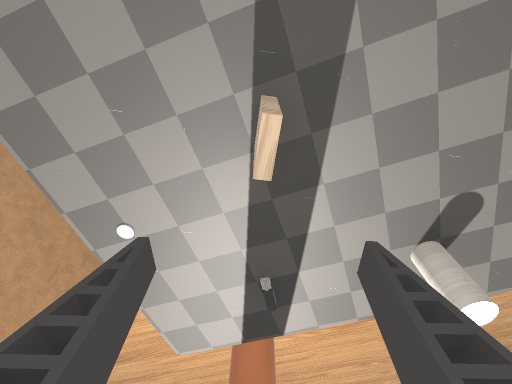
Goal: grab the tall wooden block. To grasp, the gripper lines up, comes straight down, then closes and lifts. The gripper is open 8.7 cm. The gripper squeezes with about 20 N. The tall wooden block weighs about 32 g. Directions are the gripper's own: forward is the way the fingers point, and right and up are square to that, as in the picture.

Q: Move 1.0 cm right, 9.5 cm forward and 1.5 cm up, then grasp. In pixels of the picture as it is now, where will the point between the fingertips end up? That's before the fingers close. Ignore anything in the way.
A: (273, 147)

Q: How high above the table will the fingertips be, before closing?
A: 7.5 cm

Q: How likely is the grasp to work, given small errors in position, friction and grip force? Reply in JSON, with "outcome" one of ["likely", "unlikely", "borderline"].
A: {"outcome": "borderline"}

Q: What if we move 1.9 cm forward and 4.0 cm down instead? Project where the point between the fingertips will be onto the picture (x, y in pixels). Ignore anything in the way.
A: (255, 288)

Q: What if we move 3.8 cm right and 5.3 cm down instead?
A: (328, 335)
